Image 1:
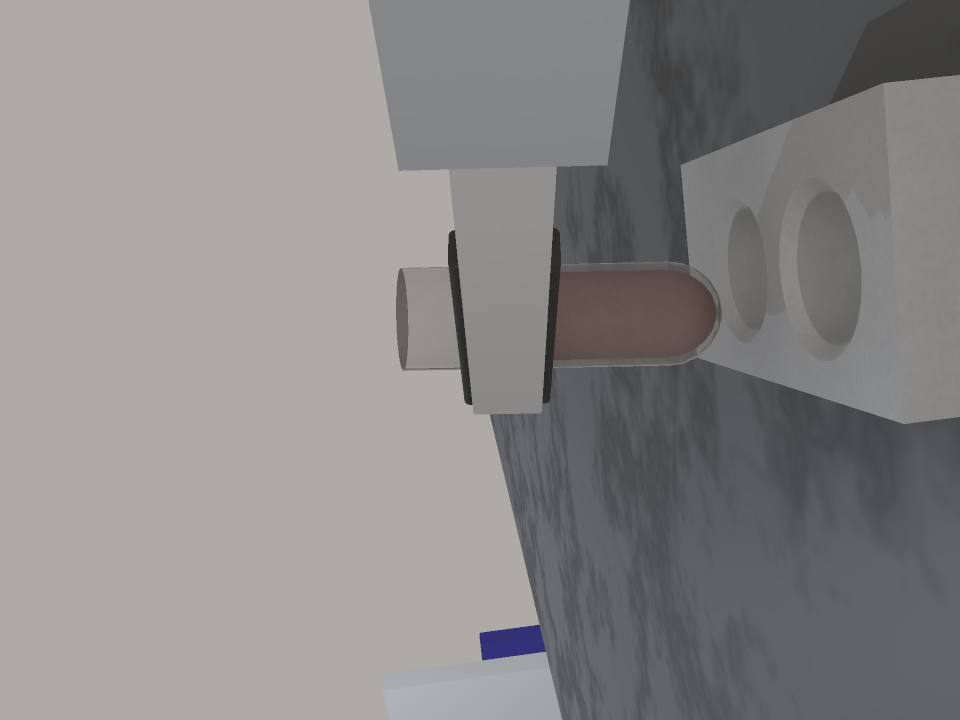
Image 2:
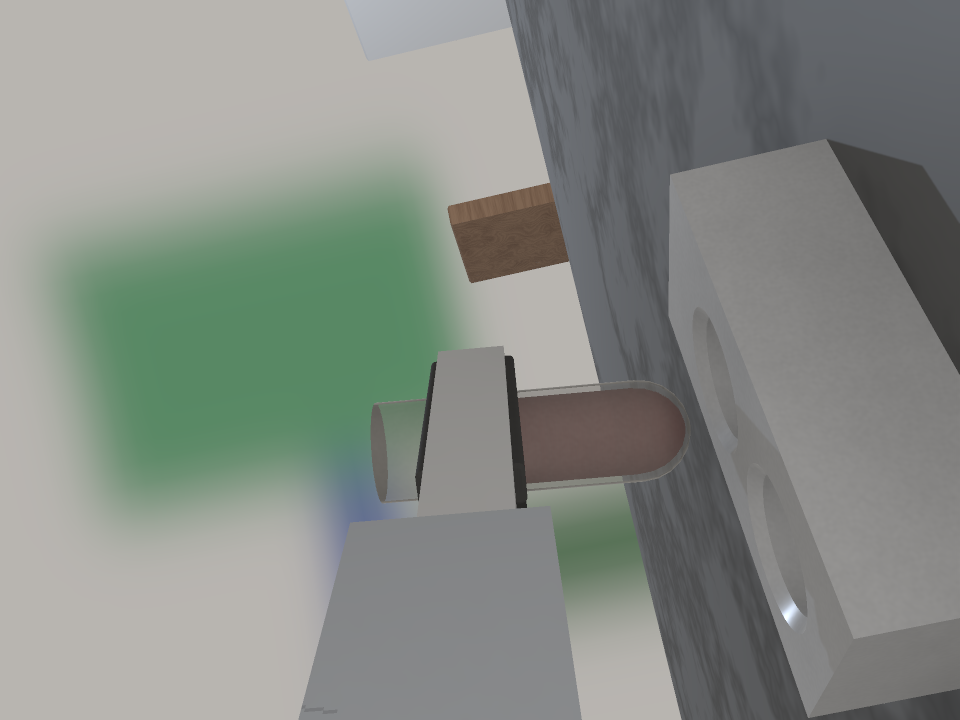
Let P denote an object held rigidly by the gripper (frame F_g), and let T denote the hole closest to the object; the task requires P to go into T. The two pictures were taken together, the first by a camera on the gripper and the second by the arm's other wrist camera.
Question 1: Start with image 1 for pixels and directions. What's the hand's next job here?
Swing the object's back end 5.4° toward the bottom of the picture and 5.0° nearer to the camera, pivoting on its tip. Shift the object 7 mm toward the top of the picture and 3 mm further from the camera. Then slide it straight in.
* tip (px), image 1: (719, 312)
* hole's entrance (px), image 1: (738, 270)
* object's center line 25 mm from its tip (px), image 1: (566, 316)
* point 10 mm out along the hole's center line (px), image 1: (680, 277)
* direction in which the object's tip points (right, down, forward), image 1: [1.00, -0.02, -0.03]
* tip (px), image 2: (688, 426)
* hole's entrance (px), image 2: (713, 380)
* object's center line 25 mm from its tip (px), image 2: (539, 439)
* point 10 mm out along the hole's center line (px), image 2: (653, 393)
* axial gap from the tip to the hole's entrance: 5 mm
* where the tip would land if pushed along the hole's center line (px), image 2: (719, 419)
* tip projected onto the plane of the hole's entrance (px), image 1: (750, 309)
